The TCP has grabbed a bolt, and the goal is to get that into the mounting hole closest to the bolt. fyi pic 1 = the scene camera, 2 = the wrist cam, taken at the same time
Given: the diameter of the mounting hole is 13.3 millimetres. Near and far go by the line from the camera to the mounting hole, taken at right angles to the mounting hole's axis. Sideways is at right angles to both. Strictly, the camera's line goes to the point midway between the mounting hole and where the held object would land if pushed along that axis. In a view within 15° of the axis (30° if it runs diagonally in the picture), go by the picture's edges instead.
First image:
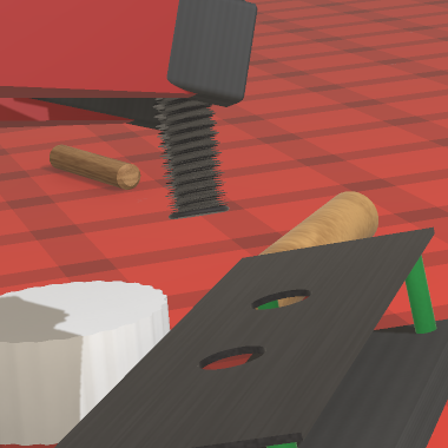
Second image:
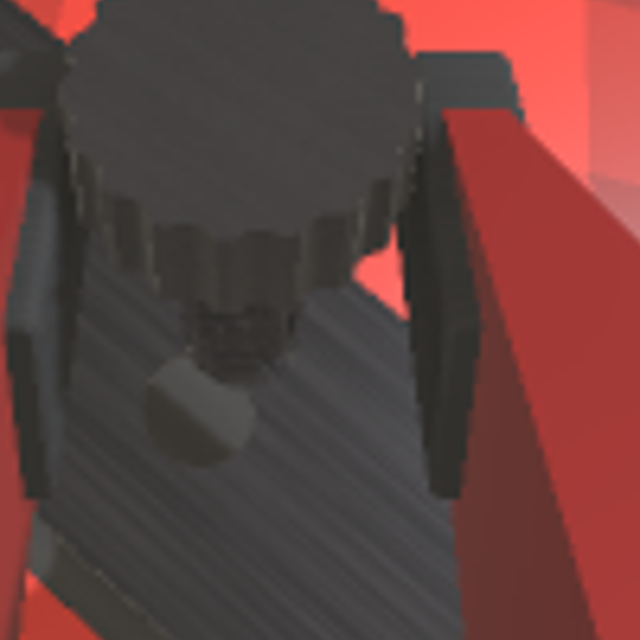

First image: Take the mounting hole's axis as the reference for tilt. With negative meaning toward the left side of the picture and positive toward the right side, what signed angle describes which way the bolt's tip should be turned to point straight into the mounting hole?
+4°

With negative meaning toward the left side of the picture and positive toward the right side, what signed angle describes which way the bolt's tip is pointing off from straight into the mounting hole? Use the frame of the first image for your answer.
-4°

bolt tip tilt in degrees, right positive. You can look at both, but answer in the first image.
-4

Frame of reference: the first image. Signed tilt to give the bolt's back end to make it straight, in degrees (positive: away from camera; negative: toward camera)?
-12°
